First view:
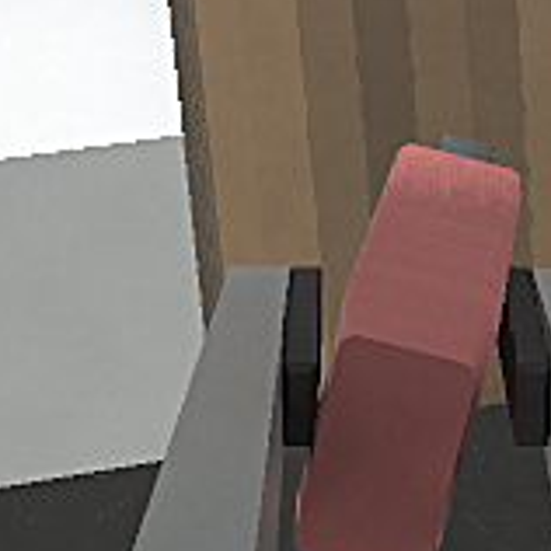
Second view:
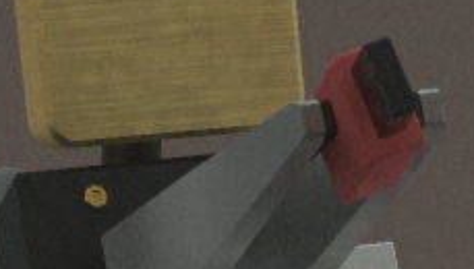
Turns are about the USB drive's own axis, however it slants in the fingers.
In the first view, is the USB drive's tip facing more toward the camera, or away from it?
Away
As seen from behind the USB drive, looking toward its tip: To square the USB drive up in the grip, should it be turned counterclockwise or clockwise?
Counterclockwise
